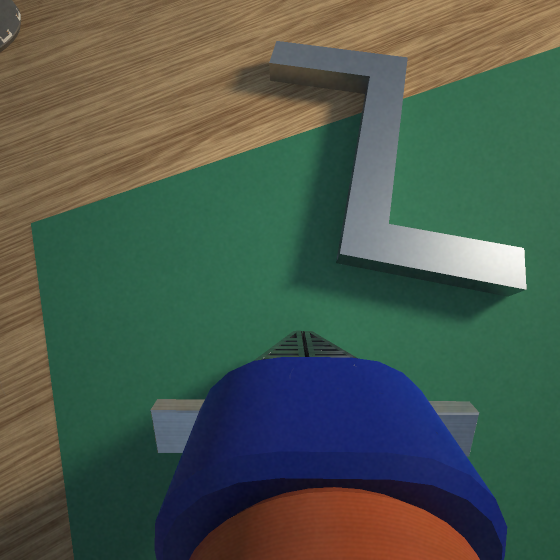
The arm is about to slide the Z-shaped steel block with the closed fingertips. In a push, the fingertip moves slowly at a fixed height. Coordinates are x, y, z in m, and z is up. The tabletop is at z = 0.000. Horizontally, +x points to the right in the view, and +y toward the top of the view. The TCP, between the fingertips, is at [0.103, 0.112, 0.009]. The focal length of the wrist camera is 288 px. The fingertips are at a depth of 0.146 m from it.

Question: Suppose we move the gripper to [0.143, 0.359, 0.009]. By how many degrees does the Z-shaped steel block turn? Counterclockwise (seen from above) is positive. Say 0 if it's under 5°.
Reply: -9

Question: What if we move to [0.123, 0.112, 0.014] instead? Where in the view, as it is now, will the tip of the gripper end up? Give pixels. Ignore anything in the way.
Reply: [343, 342]

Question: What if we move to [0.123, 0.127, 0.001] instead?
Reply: [336, 318]

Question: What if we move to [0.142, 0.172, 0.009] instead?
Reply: [367, 238]
